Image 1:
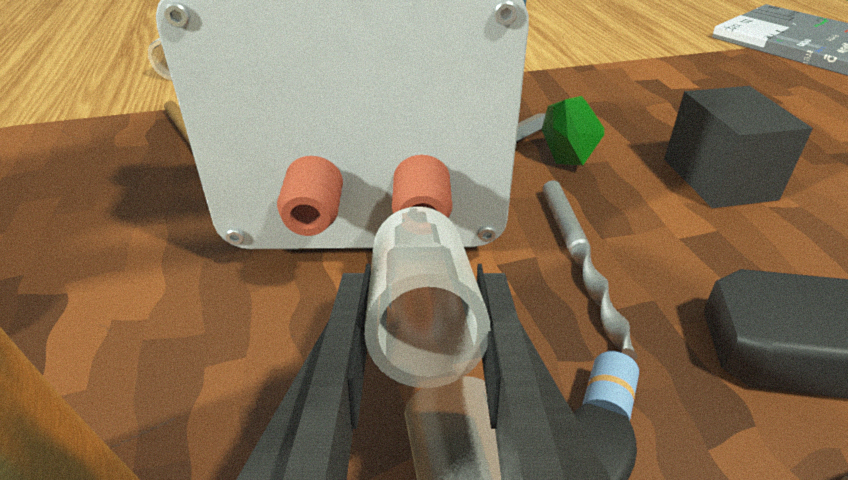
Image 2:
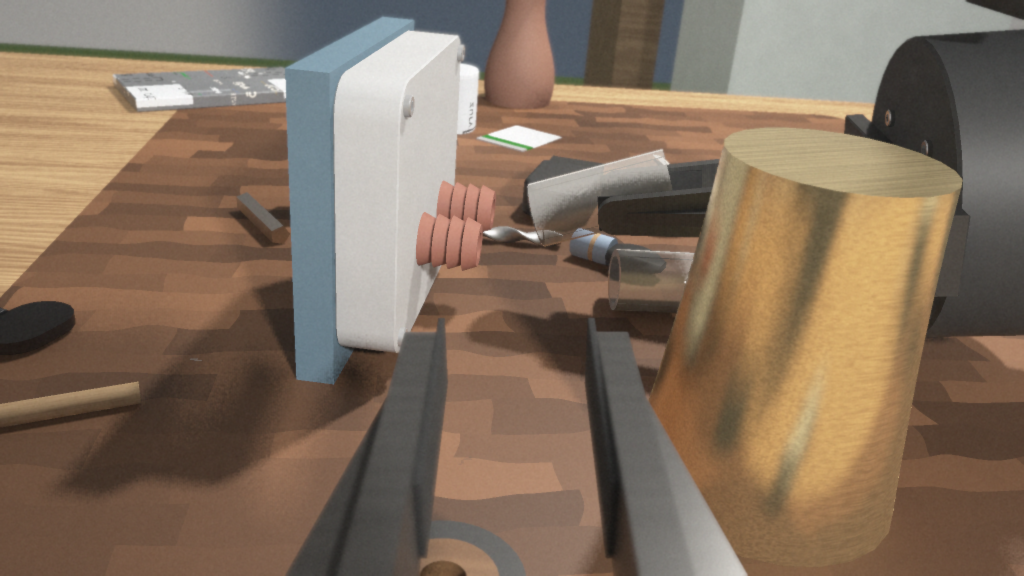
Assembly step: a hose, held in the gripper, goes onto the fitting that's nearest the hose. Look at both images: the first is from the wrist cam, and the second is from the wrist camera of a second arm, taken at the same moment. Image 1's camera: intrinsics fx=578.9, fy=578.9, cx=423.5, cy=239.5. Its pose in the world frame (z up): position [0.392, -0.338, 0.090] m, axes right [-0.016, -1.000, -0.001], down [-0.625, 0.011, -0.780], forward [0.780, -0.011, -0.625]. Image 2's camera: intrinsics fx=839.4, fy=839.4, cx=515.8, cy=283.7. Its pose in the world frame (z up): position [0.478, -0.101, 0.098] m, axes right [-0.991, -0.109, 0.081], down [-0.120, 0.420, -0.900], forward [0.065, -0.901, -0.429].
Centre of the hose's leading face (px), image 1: (417, 249)
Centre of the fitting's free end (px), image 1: (422, 215)
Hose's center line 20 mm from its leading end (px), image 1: (421, 282)
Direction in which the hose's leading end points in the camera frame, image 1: [-0.05, -0.30, 0.95]
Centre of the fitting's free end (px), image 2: (493, 210)
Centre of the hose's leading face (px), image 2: (536, 215)
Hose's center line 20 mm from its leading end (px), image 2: (600, 199)
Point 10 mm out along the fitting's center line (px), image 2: (525, 214)
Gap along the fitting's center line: 13 mm
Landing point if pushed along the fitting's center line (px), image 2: (492, 210)
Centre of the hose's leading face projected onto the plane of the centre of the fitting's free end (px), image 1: (417, 213)
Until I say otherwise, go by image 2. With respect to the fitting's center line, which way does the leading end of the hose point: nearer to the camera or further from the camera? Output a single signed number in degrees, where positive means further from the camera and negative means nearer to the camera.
6
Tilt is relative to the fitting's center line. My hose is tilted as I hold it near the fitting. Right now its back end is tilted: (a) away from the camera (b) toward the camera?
b
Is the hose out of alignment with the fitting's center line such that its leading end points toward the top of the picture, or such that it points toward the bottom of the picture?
Down
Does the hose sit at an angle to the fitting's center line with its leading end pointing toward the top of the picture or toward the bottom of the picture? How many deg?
Down, 21 deg
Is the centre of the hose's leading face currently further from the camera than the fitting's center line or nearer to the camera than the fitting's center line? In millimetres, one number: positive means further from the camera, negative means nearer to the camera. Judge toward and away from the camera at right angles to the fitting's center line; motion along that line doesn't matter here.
-1
